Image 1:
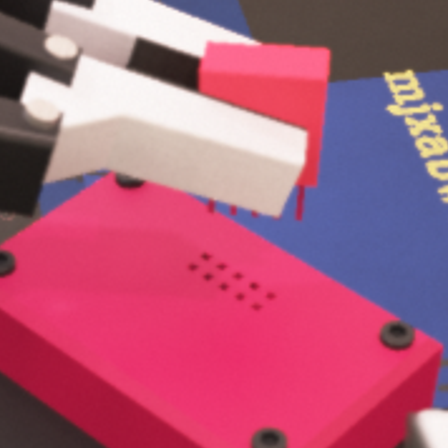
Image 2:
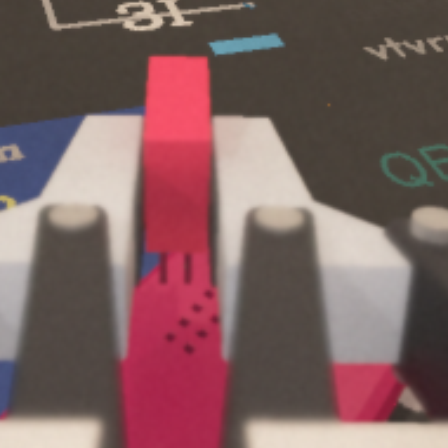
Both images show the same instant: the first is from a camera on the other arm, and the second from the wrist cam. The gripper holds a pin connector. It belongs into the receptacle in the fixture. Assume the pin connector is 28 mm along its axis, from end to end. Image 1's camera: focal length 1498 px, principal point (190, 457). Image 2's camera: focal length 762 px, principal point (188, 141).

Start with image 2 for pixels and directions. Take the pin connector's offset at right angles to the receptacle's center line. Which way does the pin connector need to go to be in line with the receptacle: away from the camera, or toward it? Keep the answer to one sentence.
It needs to go toward the camera.
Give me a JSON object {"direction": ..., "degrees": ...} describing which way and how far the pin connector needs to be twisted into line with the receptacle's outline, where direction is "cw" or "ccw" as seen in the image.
{"direction": "cw", "degrees": 36}
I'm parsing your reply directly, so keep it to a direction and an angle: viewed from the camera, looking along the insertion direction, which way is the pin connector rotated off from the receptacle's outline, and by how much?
counterclockwise 36°
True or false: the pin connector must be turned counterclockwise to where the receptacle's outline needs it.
False
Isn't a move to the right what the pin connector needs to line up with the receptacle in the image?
Yes
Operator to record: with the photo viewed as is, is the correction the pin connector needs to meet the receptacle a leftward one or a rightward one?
Rightward
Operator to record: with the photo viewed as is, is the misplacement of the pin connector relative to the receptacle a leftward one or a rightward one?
Leftward
